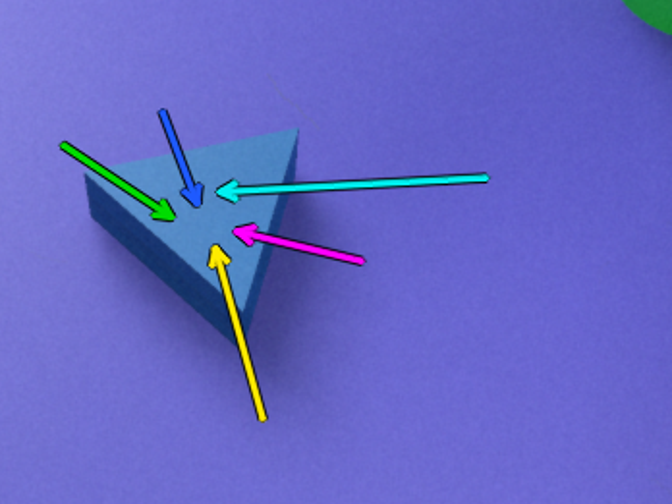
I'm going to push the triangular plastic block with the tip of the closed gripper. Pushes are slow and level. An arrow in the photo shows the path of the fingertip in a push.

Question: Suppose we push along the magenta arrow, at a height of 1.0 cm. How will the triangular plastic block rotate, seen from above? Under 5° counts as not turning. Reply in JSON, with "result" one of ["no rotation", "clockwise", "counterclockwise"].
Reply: {"result": "no rotation"}
